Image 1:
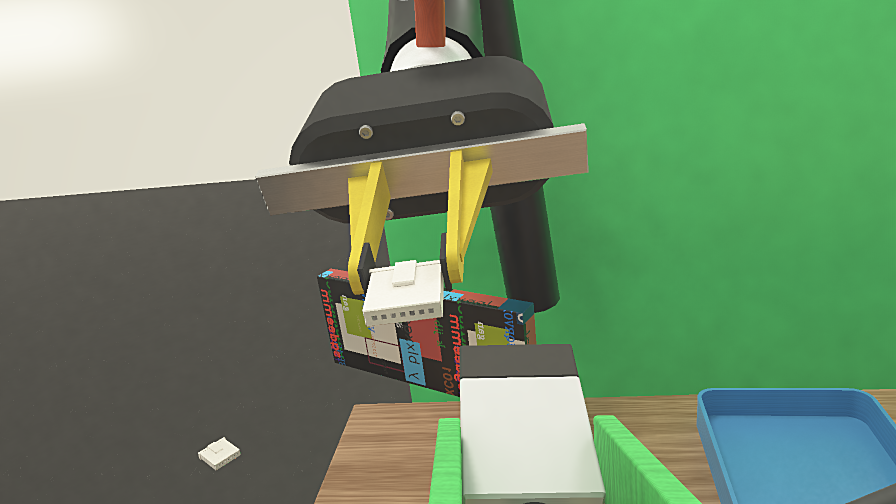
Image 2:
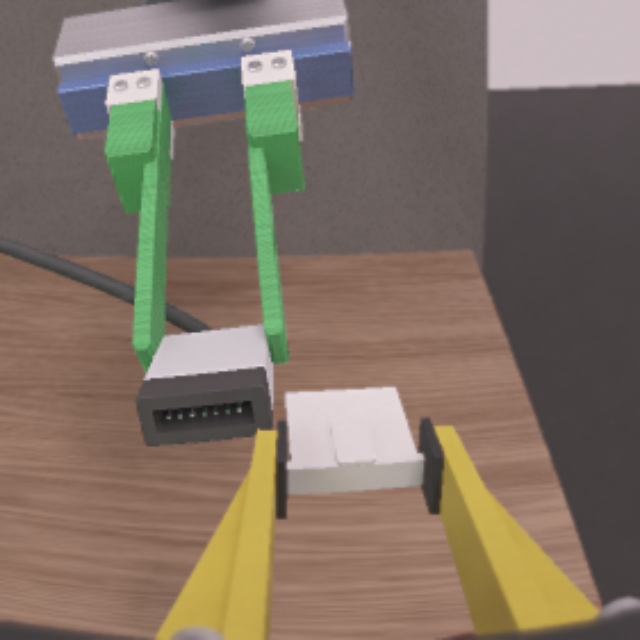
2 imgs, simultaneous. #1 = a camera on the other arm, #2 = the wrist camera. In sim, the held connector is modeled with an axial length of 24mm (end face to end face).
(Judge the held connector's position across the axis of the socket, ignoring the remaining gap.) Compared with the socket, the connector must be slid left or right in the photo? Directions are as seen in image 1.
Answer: Right
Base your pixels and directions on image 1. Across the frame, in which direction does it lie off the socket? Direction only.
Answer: left
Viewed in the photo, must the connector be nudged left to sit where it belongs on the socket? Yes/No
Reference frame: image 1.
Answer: No
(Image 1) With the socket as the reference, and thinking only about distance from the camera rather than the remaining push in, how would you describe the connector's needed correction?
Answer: Further from the camera
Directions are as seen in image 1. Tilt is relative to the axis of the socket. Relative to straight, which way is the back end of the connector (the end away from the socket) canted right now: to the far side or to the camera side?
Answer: Far side
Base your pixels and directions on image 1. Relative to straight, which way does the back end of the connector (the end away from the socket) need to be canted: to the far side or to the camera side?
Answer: Camera side
